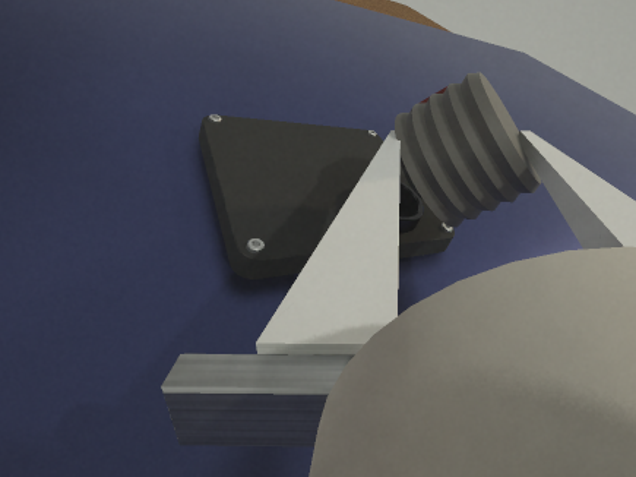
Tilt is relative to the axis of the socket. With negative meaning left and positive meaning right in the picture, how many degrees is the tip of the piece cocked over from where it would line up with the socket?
-33.2°
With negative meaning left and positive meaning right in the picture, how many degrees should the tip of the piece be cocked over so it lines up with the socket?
33.2°
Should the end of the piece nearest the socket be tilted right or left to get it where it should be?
right
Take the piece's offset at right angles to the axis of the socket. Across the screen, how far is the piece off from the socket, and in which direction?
5 mm to the right
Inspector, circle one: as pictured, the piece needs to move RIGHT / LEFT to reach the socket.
Left
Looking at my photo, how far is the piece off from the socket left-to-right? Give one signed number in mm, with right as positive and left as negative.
+5 mm
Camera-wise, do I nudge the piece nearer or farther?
farther
